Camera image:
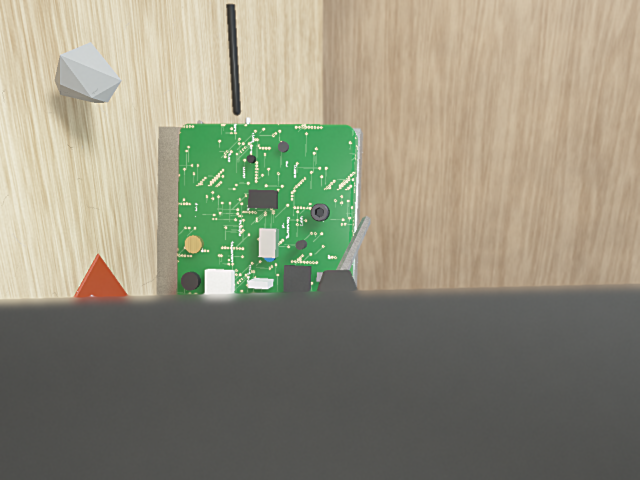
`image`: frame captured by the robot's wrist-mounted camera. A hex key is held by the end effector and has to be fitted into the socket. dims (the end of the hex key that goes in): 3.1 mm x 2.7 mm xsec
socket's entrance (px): (319, 212)
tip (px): (366, 220)
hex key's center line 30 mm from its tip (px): (347, 261)
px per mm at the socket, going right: 2.7
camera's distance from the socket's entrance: 17.4 cm

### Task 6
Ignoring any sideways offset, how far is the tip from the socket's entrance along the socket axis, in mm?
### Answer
Unclear when looking along the axis: about 7 to 25 mm. A look from the side would help.
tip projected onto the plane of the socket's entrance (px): (370, 219)
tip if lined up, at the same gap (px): (309, 212)

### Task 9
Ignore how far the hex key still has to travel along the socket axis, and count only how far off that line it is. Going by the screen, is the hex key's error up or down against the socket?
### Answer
The error is down on the screen.

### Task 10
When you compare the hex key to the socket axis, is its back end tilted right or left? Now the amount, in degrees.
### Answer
left, 6°

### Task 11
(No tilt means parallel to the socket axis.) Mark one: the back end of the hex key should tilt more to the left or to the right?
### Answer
right

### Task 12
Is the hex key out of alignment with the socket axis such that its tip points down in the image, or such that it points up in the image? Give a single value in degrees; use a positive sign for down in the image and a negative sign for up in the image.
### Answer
-20

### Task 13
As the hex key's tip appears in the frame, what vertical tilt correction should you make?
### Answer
Tip tilted down

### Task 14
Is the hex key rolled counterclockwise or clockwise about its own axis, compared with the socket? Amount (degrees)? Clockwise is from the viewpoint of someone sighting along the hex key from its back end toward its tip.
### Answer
Unclear from this view: probably between 6° clockwise and 22° counterclockwise. I'd look again from closer, or from another side.
